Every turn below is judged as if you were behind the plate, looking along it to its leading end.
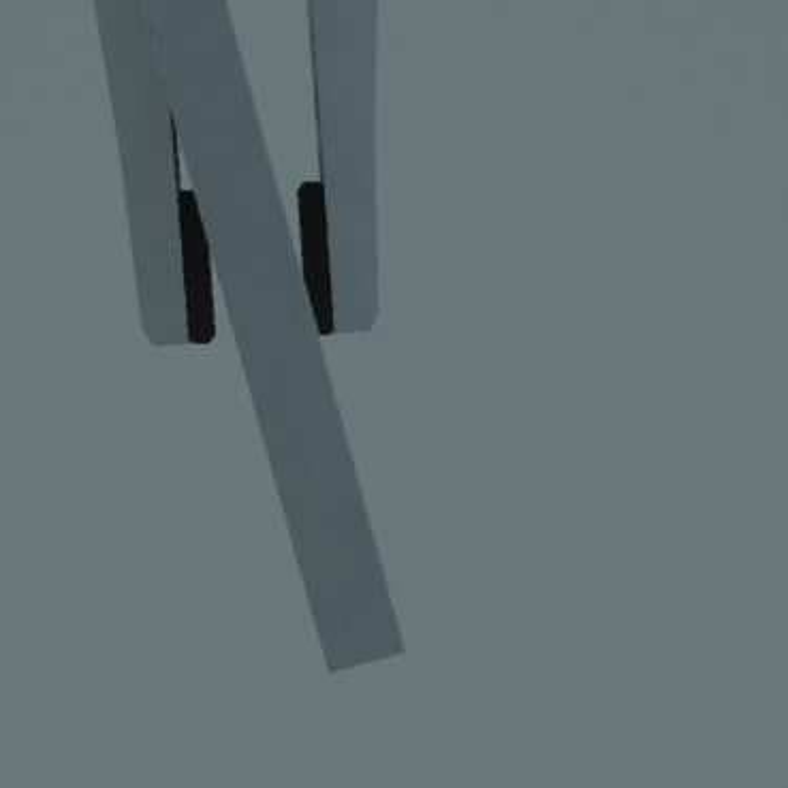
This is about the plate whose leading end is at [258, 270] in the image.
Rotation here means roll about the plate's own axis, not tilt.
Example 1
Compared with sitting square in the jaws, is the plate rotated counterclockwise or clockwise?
Clockwise
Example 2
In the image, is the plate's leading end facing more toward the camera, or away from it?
Toward
